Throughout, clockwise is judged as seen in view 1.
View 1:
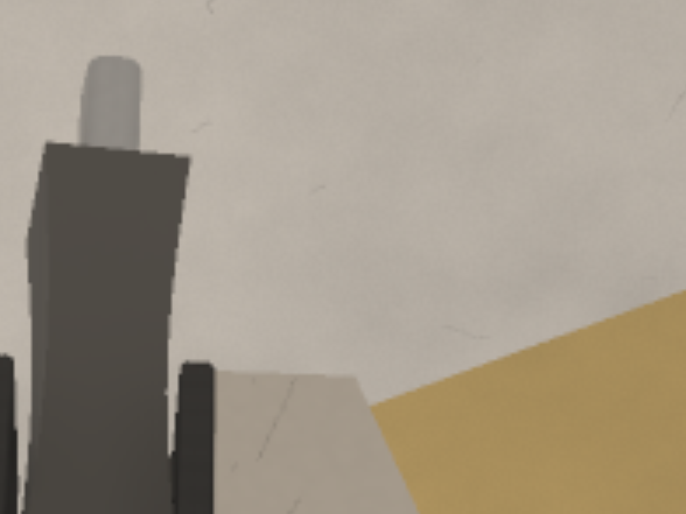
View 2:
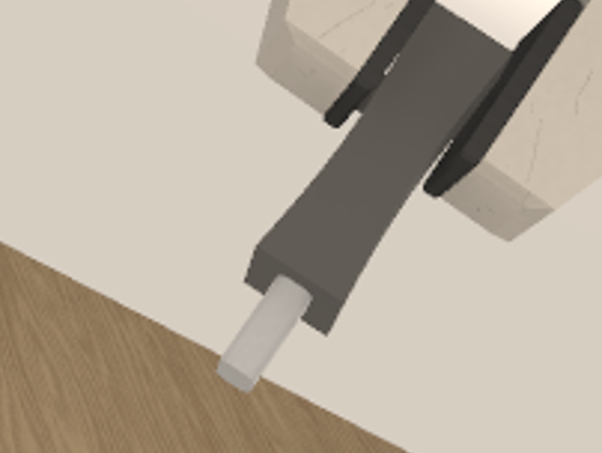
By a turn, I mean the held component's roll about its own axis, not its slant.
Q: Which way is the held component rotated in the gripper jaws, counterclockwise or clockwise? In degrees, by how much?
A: Clockwise, 6 deg
